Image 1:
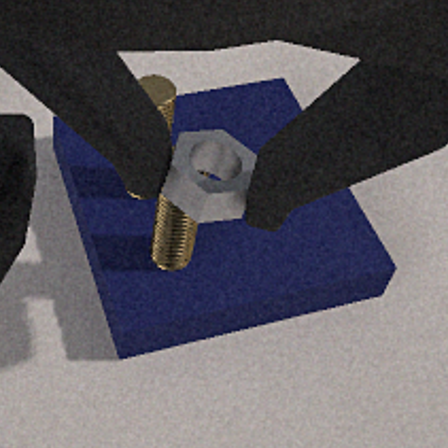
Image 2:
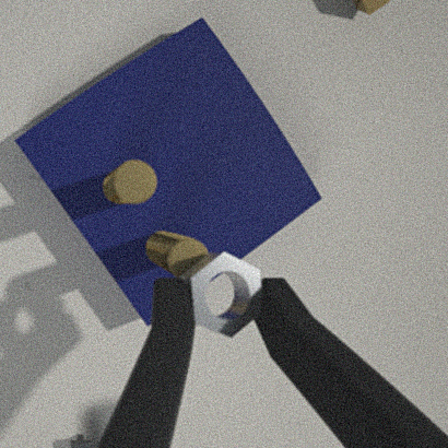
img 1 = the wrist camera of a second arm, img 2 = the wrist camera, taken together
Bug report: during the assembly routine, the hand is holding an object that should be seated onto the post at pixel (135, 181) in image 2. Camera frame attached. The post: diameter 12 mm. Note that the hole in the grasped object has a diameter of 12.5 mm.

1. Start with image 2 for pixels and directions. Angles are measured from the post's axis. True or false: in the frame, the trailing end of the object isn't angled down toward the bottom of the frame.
True

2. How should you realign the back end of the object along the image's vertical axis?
Tilt it down

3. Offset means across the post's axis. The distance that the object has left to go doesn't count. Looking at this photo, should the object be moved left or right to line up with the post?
It should be moved left.

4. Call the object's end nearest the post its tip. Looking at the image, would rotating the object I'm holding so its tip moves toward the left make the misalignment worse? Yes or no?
Yes

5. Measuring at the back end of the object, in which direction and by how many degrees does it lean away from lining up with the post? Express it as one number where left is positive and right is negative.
-6°

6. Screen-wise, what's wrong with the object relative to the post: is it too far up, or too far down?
It's too far down on the screen.

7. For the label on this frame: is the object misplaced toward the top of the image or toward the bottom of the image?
Bottom

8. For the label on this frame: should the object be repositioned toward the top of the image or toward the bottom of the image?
Top
